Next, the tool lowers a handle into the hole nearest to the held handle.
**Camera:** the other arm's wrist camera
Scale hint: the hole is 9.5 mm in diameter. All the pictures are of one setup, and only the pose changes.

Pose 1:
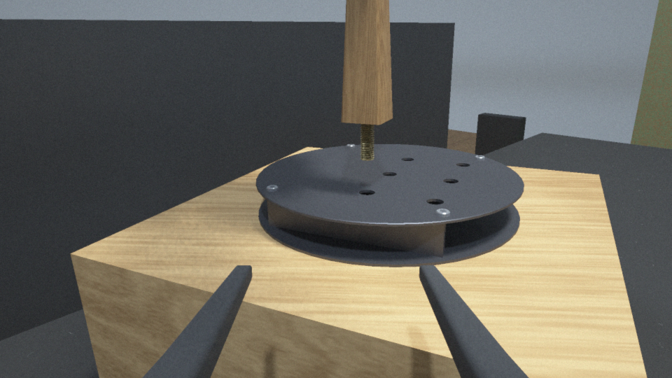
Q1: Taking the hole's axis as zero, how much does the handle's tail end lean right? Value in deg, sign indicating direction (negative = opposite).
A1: 0
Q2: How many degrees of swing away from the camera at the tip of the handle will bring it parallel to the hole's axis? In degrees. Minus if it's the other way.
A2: 0
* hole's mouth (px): (367, 192)
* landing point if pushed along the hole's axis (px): (367, 192)

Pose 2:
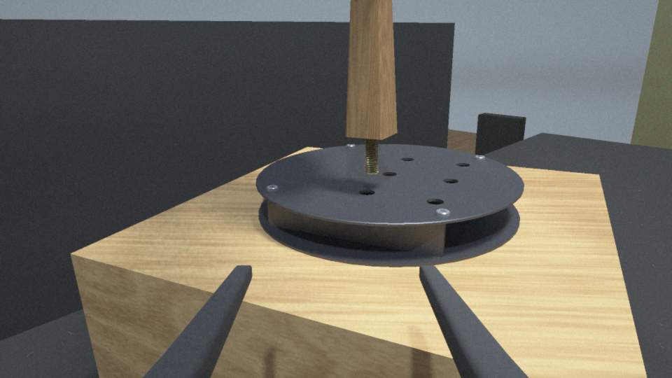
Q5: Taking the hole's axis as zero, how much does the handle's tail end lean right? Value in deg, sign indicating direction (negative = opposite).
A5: 0
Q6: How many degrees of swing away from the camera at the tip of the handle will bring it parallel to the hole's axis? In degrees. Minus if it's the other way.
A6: 1
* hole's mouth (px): (367, 192)
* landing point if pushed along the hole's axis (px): (371, 192)

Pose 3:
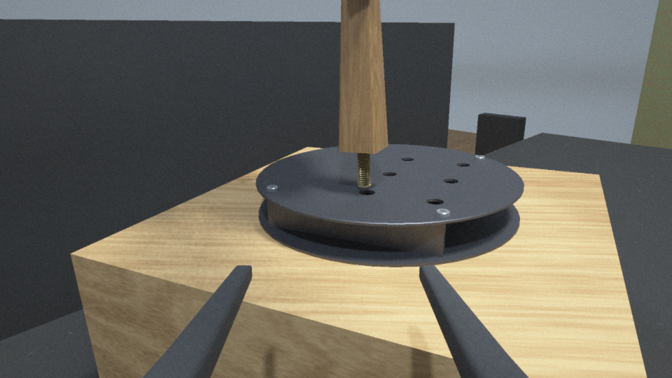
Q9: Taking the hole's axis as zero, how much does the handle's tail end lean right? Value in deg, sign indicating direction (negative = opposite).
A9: -1
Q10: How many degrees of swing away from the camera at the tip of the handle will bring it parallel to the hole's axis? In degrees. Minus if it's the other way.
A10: 1
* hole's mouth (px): (367, 192)
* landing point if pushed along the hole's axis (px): (364, 191)

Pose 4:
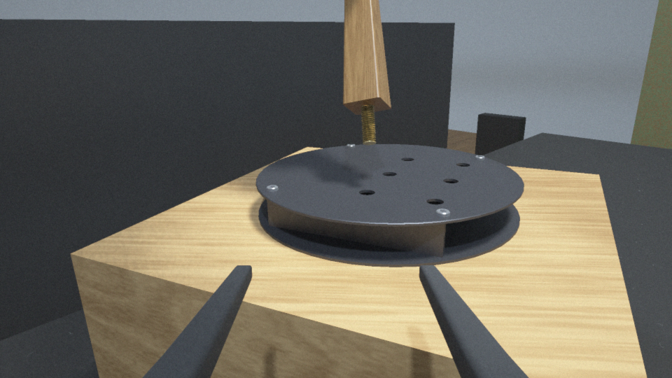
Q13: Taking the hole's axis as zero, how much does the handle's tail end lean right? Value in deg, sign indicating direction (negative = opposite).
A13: -3
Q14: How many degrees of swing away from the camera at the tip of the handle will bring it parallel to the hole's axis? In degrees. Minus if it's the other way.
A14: 28
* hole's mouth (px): (367, 192)
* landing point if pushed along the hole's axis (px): (369, 189)

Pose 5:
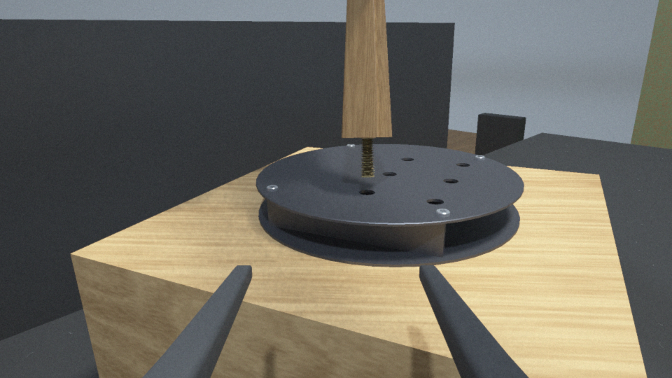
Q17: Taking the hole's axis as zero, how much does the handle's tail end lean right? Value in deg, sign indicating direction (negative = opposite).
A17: -1
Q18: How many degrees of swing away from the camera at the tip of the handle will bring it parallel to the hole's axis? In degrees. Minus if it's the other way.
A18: 12
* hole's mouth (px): (367, 192)
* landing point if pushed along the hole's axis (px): (367, 194)

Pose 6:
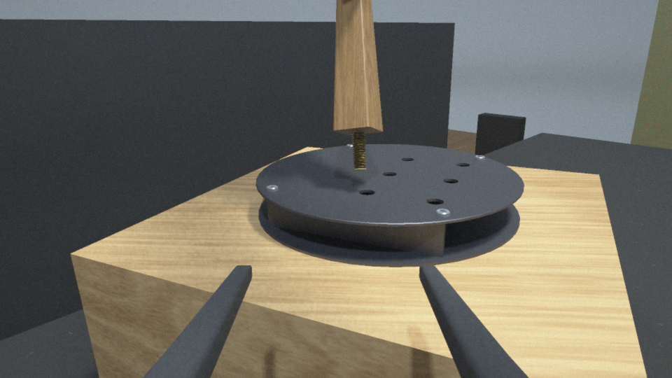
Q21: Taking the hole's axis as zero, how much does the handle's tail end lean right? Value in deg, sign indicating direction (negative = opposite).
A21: -2
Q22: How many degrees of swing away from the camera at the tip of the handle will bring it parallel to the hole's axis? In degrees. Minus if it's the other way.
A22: 21
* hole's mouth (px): (367, 192)
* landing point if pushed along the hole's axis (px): (359, 192)

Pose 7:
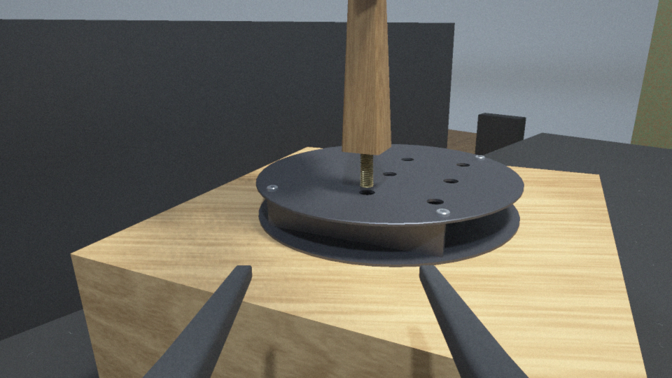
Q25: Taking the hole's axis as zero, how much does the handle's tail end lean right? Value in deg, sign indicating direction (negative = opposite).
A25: 0
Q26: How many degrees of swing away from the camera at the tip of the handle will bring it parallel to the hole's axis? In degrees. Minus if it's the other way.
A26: 0
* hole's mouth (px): (367, 192)
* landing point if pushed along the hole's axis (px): (366, 190)

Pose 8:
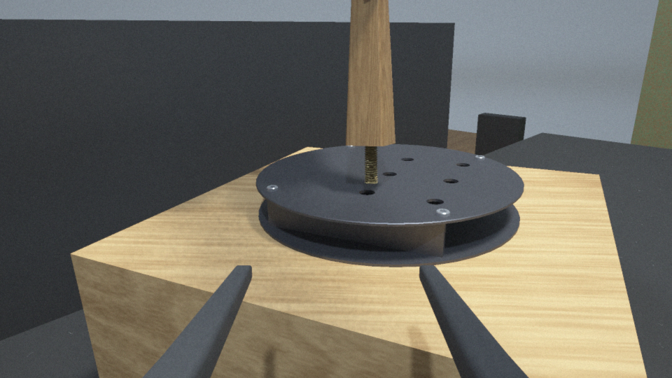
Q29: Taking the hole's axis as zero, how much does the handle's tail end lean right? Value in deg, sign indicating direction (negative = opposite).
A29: -1
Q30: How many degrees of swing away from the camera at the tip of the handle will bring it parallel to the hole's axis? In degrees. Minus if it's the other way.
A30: 8
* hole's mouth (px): (367, 192)
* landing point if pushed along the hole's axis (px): (371, 192)
